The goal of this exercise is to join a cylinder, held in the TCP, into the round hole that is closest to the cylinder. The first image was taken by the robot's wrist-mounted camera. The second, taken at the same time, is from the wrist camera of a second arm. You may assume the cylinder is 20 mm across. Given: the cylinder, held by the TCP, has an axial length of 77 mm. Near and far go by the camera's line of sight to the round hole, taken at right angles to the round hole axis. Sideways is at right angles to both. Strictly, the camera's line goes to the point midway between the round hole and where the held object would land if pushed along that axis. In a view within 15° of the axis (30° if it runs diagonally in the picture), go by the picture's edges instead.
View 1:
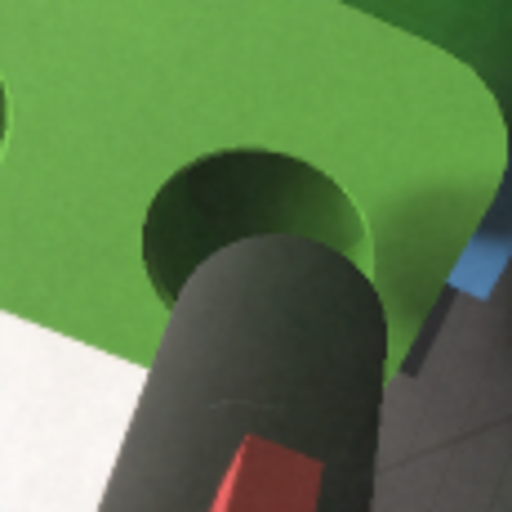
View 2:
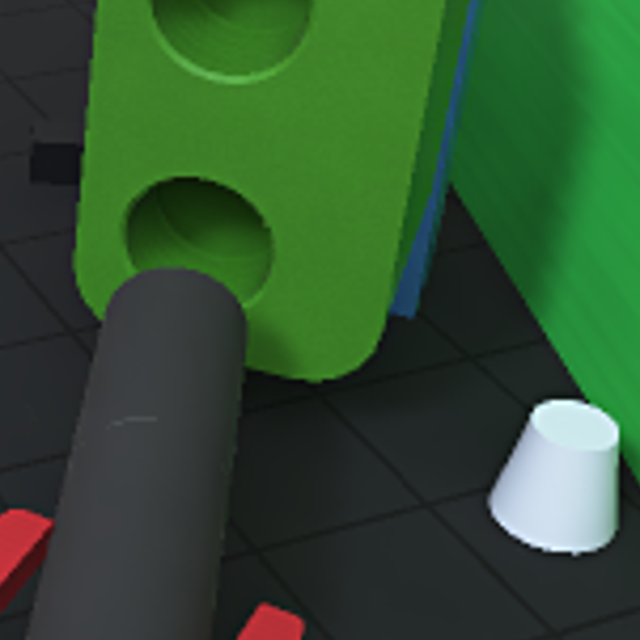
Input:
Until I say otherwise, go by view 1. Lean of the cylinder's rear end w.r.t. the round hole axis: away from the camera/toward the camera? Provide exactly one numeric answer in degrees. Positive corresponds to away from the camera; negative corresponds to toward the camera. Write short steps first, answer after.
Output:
Tip at [278, 337]
10 mm back along its center line: [267, 382]
If it were straight, that would be at [260, 398]
The difference has a component of 16.3 px toward the camera
At about 9.57 px/mm, that's 16.3 / 9.57 = 1.7 mm
Its rear end leans asin(1.7 / 10) = 10° that way, so its tip points away from the camera
=> -10
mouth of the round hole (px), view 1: [257, 253]
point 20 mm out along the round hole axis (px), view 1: [218, 362]
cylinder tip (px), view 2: [175, 328]
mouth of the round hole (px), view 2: [196, 249]
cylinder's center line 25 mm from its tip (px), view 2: [155, 435]
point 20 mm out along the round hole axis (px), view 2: [157, 319]
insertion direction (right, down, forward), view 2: [0.37, -0.48, 0.80]
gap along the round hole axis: 14.5 mm
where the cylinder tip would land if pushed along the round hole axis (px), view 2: [202, 276]
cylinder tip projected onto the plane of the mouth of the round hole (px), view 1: [303, 259]
